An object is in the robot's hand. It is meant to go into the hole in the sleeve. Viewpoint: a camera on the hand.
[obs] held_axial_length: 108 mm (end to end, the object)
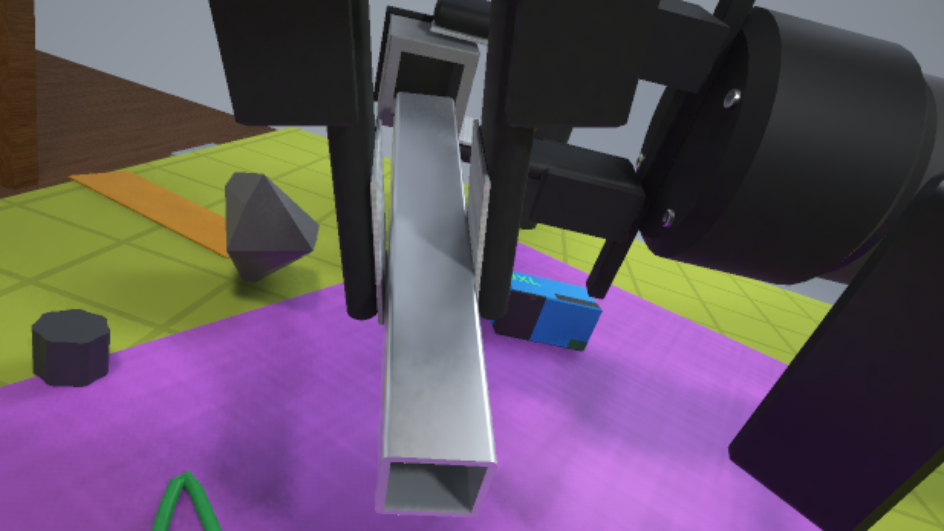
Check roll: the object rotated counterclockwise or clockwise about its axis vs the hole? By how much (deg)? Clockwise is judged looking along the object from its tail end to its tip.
counterclockwise, 5°
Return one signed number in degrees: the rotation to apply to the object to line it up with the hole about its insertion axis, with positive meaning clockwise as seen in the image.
5
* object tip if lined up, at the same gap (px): (427, 96)
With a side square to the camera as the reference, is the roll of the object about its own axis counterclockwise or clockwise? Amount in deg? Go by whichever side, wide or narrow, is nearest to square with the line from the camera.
clockwise, 8°
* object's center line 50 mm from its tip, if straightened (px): (430, 217)
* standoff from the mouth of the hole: 4.6 mm
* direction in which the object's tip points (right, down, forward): [-0.02, -0.71, 0.71]
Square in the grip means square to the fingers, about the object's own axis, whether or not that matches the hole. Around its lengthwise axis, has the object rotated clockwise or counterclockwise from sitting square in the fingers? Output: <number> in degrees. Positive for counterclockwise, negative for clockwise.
-6
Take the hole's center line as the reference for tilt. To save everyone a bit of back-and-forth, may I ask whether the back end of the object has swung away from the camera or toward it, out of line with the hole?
Away
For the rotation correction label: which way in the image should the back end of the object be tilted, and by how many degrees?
Right, 2°
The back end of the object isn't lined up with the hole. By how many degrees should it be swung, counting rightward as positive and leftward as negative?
+2°
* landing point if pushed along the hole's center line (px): (421, 116)
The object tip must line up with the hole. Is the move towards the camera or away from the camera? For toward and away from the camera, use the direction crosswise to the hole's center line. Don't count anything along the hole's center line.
towards
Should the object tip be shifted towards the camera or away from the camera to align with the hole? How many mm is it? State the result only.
towards, 6.6 mm
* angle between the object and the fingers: 90°
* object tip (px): (422, 122)
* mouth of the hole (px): (426, 90)
